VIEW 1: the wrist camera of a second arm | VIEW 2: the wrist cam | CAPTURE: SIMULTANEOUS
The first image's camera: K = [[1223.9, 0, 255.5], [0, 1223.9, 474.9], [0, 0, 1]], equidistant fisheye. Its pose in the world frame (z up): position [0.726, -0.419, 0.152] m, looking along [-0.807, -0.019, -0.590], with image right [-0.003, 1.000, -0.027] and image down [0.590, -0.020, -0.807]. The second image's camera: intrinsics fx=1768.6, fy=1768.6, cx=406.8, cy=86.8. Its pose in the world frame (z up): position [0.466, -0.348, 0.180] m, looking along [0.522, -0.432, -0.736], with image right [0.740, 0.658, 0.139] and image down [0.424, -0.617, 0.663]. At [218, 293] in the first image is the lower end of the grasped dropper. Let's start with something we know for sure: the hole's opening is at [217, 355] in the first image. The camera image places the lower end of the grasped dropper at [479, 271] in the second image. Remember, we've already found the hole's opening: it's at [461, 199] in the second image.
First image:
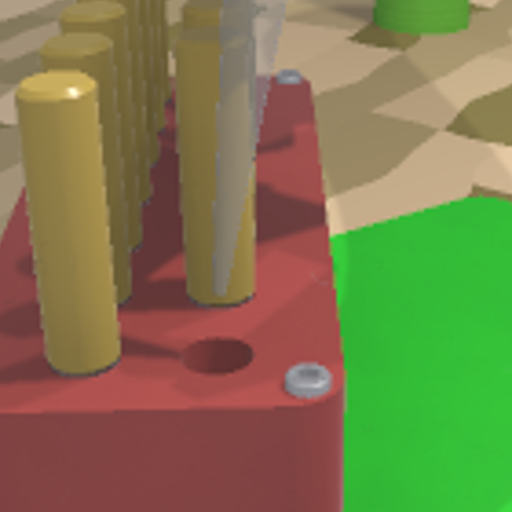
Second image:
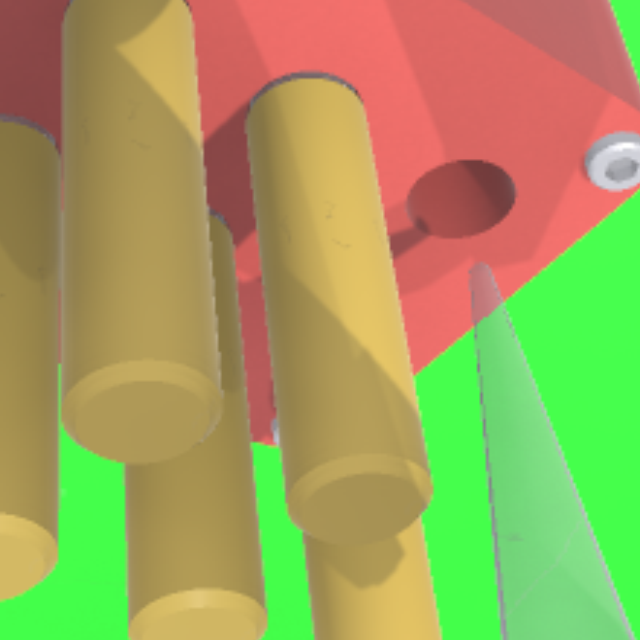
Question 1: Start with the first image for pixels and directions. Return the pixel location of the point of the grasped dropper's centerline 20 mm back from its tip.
[234, 160]
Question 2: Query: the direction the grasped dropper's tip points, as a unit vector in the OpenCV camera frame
[-0.12, 0.90, 0.43]
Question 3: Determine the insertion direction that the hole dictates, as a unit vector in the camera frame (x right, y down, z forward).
[0.03, 0.81, 0.59]
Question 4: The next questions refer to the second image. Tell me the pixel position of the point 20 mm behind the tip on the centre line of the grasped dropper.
[510, 403]
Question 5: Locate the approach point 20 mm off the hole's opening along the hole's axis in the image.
[496, 354]
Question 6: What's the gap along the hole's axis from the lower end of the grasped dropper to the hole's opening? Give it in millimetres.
10.4 mm
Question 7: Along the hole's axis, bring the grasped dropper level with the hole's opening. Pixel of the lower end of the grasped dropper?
[461, 194]
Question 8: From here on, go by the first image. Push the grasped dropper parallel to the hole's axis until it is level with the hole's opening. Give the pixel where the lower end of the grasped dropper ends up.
[221, 354]
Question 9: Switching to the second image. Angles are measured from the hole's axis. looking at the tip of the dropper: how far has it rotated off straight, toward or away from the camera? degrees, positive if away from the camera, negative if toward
+14°
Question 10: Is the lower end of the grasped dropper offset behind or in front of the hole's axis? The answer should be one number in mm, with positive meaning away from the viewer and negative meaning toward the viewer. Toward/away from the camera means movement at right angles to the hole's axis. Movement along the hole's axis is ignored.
-0.8
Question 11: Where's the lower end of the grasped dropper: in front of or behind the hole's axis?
In front
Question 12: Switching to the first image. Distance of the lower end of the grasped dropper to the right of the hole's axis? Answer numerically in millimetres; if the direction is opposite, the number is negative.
0.7
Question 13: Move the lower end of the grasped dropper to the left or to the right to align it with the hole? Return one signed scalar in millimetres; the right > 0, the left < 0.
-0.7
